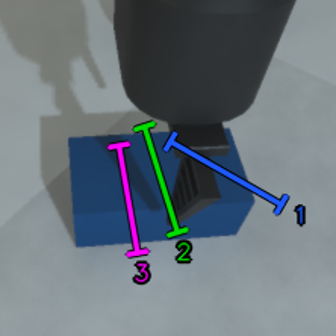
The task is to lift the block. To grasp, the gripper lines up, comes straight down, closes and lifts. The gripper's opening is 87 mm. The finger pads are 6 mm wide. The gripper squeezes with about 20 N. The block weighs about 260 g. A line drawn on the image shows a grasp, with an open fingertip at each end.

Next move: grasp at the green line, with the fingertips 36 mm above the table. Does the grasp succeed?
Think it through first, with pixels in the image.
Open fingertips: [144, 126] and [177, 232]
Way in: clear.
The fingers overlap it by 7 mm from their tips.
Width at the pads: 61 mm
Once gripped, the pads press on it about 5° from head-on.
Weight: about 260 g
Center of mass: [153, 187], 3 mm horizontally from the middle of where it's gripped
The pads can hold that.
Answer: Yes.
